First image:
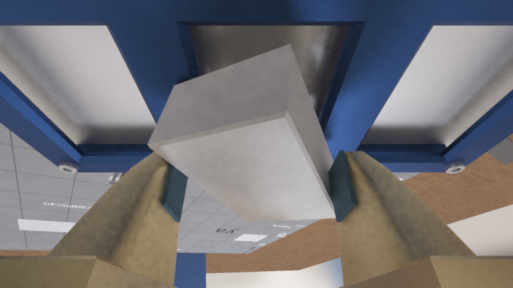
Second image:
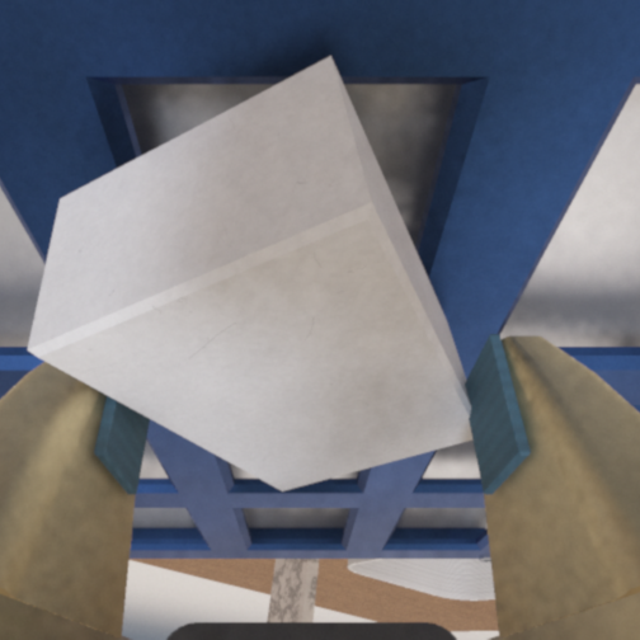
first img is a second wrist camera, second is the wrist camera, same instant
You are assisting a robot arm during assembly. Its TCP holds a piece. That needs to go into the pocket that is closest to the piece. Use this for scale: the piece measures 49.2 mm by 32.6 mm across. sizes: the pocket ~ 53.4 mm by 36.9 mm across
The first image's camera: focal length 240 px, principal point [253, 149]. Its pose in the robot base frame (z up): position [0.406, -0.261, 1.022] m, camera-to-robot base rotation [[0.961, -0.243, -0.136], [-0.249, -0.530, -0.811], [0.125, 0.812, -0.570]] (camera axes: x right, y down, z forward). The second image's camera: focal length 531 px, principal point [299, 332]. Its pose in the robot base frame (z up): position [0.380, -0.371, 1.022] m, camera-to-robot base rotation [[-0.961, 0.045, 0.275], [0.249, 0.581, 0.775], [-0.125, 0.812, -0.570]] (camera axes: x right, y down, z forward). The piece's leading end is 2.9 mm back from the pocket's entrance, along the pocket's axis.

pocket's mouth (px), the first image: [265, 114]
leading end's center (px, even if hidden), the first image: [265, 128]
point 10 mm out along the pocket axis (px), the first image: [266, 139]
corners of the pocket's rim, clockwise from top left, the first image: [186, 30], [353, 30], [308, 160], [217, 160]
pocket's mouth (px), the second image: [291, 267]
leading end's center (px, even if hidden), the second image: [290, 267]
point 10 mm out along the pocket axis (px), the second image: [290, 323]
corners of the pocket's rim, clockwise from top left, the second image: [111, 95], [465, 95], [392, 364], [194, 364]
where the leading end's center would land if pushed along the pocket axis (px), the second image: [290, 252]
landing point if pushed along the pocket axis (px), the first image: [265, 121]
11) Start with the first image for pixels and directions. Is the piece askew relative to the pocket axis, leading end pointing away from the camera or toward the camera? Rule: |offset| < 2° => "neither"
neither
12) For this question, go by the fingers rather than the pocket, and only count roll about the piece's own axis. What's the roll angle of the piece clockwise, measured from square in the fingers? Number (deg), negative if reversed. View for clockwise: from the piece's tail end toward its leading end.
-26
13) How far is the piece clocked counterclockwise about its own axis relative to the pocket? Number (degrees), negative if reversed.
26
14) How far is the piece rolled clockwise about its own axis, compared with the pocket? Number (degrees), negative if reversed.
-26
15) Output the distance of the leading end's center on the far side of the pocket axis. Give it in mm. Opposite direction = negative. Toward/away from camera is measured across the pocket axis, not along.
3.2
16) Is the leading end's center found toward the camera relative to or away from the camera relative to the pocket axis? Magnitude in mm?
away, 3.2 mm
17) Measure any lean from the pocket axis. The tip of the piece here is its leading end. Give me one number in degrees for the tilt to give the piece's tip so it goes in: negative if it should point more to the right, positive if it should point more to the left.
+6°
